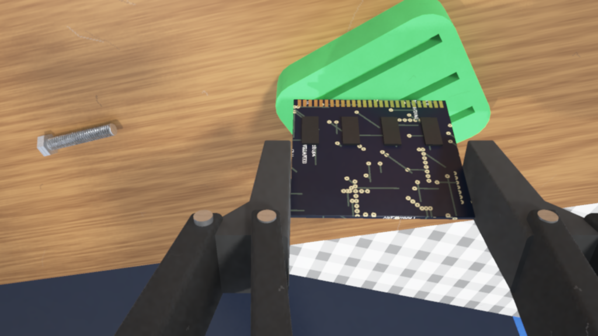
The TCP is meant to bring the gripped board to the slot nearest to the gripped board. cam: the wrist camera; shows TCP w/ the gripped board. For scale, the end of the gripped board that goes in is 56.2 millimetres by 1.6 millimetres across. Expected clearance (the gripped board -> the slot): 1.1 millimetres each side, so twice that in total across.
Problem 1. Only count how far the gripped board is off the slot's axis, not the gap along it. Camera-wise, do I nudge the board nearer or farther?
nearer

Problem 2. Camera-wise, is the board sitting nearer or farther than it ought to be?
farther

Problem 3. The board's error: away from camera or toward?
Away from the camera.

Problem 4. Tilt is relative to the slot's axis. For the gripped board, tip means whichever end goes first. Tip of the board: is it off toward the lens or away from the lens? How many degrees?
Toward the lens, 10°

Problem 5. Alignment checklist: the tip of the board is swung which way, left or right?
right

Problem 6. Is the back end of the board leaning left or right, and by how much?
Left, 3°

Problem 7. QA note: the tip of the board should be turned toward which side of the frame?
Left

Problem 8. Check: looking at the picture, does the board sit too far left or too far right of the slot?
Too far left

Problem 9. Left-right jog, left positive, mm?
-2 mm

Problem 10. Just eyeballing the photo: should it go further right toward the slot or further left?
It should go further right.

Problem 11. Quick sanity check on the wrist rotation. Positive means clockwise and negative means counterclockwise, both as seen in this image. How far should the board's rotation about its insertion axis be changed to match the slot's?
-32°

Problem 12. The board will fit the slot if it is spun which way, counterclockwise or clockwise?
counterclockwise

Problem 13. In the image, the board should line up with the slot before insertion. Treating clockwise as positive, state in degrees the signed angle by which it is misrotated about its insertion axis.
+32°
